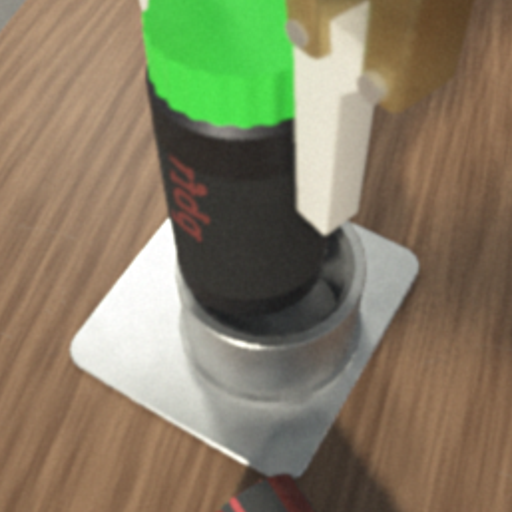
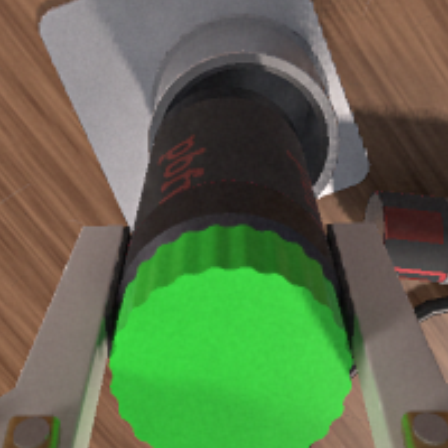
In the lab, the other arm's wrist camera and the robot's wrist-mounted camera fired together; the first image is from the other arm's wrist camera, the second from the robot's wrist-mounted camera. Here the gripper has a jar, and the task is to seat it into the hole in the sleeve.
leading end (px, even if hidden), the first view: [251, 255]
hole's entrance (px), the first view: [270, 261]
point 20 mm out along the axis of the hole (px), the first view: [270, 216]
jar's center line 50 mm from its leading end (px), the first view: [247, 125]
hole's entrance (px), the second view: [243, 144]
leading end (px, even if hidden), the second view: [226, 154]
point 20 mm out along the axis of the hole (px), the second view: [246, 178]
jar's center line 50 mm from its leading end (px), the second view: [228, 260]
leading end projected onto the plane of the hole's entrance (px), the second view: [226, 153]
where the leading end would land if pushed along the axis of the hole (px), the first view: [251, 255]
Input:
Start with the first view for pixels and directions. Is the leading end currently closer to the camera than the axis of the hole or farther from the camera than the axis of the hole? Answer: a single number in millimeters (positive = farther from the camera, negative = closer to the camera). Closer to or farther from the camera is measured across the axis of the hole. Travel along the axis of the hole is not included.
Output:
+2.0
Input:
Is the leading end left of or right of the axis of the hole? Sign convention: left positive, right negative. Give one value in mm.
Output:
+5.0
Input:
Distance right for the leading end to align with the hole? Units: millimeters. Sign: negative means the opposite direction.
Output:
+5.0
